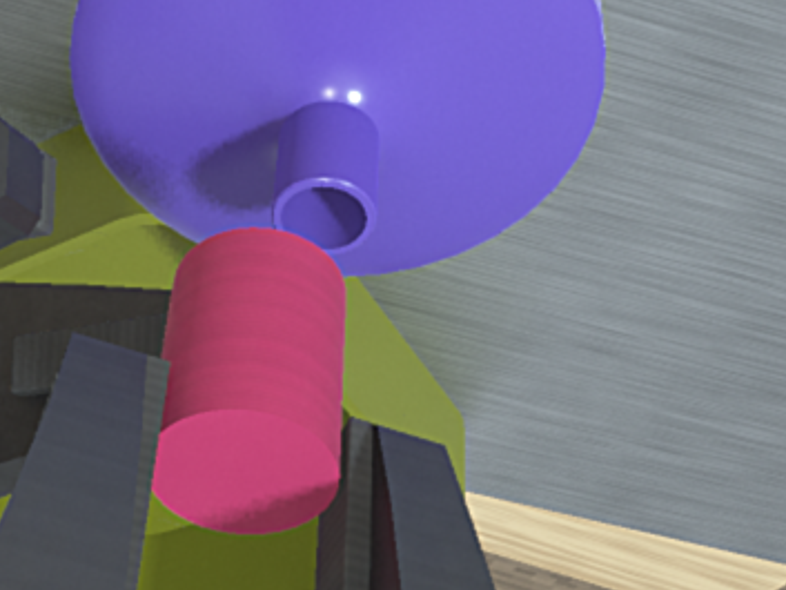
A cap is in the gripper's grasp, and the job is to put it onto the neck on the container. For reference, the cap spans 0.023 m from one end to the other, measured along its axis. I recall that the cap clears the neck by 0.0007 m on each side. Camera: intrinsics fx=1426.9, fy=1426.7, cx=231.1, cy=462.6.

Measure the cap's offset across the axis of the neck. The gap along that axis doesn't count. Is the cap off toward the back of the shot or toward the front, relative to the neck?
Toward the front

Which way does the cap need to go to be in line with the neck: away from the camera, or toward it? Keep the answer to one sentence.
It needs to go away from the camera.

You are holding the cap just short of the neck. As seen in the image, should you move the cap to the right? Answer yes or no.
Yes

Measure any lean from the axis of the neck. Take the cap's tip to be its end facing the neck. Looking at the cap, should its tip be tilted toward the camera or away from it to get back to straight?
toward
